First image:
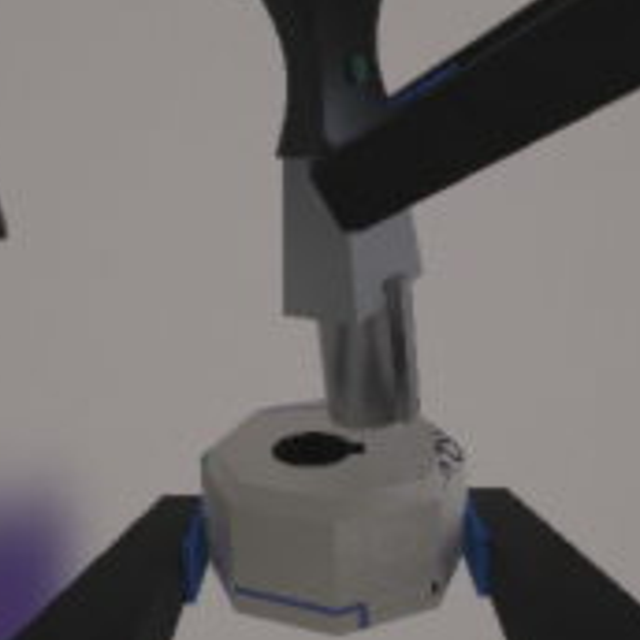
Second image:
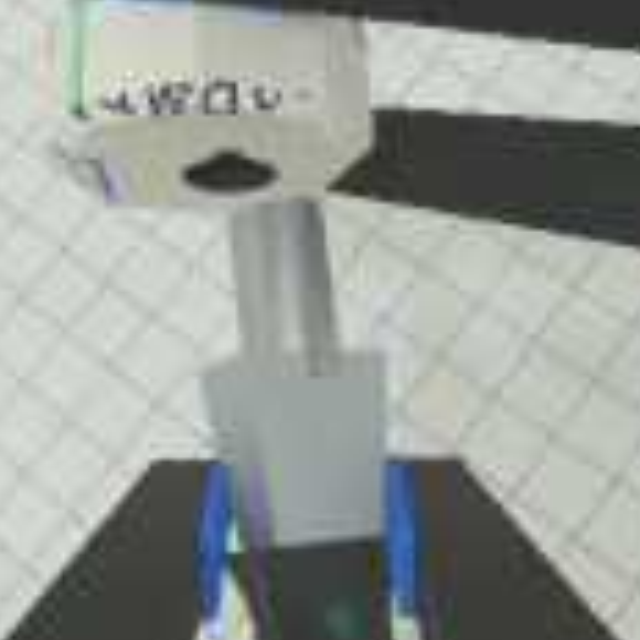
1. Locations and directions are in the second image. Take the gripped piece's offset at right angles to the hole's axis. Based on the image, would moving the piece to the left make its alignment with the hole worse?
No
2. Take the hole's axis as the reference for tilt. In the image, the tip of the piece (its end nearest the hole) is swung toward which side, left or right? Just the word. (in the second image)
left
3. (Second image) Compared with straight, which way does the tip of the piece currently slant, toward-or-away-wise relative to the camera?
Toward the camera
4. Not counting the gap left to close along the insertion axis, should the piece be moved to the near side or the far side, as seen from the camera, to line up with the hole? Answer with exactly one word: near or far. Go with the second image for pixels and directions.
far
